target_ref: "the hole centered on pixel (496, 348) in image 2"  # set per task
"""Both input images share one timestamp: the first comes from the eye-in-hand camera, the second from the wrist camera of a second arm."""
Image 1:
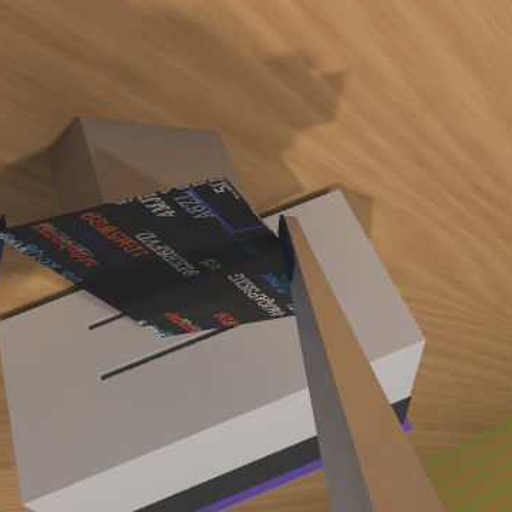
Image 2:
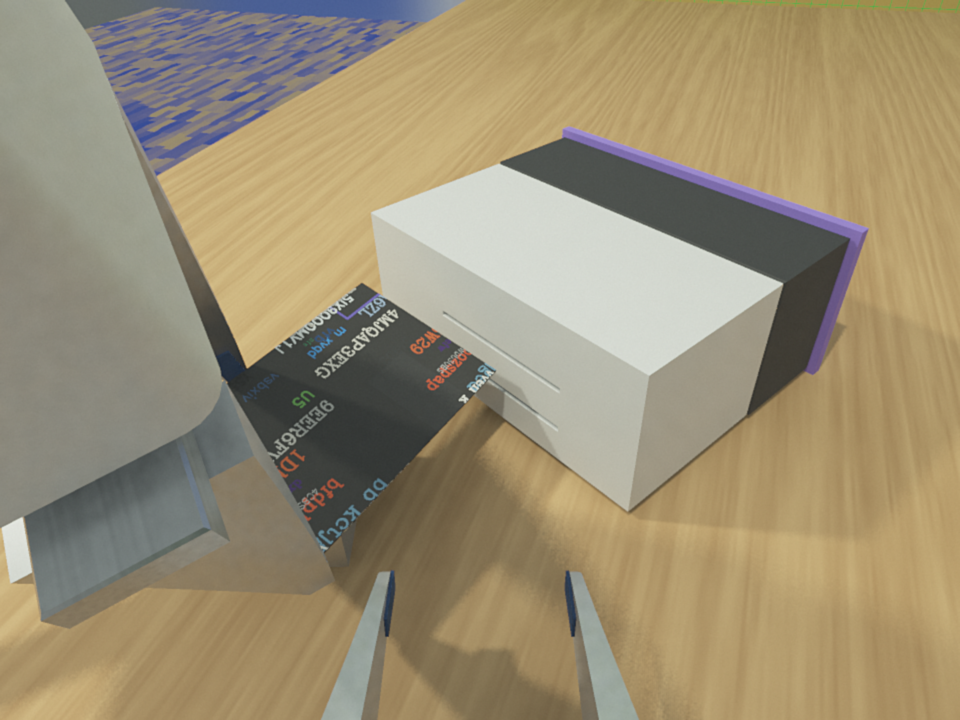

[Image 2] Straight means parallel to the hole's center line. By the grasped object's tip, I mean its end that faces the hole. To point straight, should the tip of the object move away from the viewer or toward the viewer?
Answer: toward
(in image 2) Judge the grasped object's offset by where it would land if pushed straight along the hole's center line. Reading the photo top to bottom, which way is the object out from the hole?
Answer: Toward the top
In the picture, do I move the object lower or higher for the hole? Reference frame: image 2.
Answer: Move it lower in the picture.
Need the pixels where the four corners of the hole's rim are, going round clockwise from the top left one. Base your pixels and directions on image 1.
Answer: (102, 373), (264, 308), (266, 313), (103, 379)
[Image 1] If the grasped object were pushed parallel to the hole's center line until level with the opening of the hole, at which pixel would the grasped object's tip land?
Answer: (250, 336)
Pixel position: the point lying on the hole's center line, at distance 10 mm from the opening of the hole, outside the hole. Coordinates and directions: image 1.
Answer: (179, 332)
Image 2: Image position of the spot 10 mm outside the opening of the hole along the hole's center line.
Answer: (472, 362)
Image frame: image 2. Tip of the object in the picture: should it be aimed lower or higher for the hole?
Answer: lower
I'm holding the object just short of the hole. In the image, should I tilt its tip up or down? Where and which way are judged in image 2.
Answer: Down
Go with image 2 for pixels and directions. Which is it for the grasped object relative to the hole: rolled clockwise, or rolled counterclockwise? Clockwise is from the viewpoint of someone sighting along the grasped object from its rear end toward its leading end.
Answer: Clockwise
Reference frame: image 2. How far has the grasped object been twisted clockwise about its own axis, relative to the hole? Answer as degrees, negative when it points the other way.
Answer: +17
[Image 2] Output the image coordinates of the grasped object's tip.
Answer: (427, 325)
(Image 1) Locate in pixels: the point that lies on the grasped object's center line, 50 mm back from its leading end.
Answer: (174, 264)
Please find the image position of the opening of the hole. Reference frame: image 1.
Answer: (185, 343)
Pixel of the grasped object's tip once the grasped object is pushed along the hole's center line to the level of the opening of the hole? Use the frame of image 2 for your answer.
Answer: (457, 310)
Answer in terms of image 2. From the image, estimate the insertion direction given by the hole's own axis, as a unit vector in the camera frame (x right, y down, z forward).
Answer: [0.76, -0.42, 0.49]
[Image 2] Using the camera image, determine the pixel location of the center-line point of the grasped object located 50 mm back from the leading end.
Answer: (317, 422)
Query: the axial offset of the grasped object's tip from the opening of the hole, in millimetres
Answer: 12.3 mm
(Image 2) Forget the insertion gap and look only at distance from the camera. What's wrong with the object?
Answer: Too far from the camera.
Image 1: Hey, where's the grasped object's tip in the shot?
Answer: (246, 322)
